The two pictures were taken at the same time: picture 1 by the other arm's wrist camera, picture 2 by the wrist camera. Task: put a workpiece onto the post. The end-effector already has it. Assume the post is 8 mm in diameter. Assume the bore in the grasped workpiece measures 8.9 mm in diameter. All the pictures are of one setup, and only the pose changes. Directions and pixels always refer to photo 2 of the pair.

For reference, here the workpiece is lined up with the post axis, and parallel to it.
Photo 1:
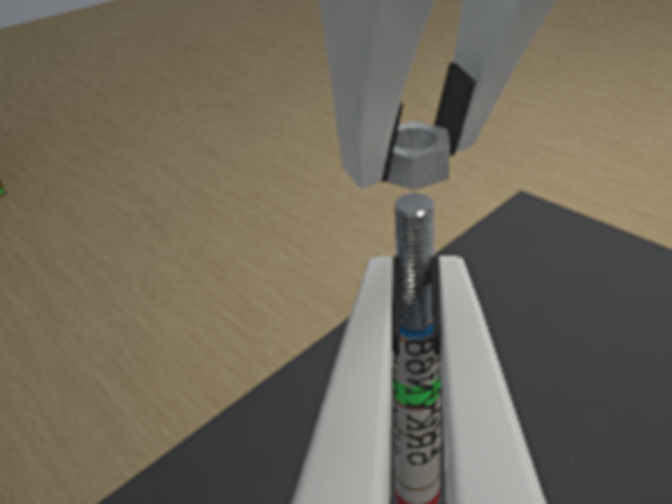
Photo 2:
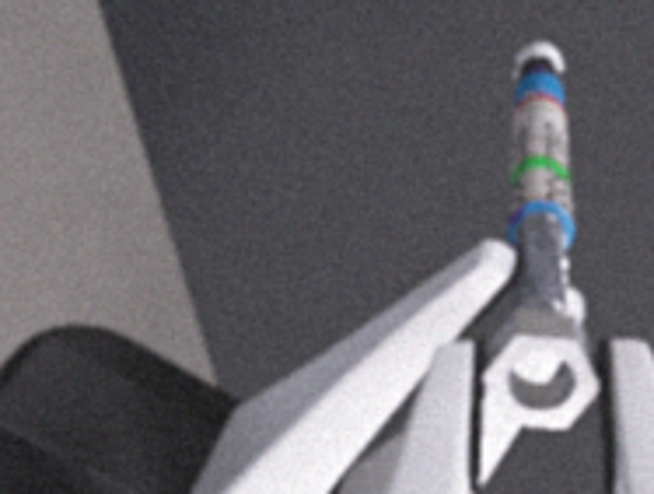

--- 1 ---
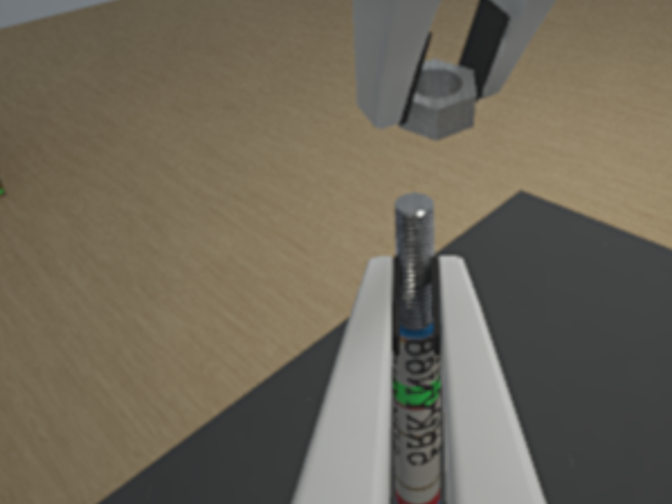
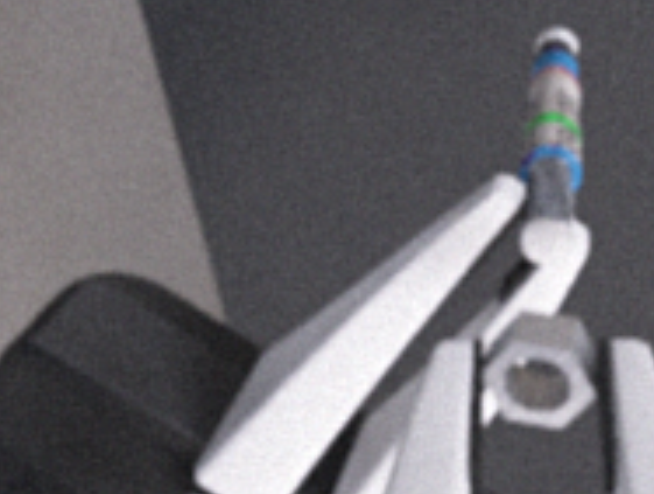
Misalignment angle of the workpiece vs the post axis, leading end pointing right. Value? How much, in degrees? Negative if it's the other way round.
6
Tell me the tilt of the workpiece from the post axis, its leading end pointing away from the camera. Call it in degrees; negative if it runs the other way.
-11
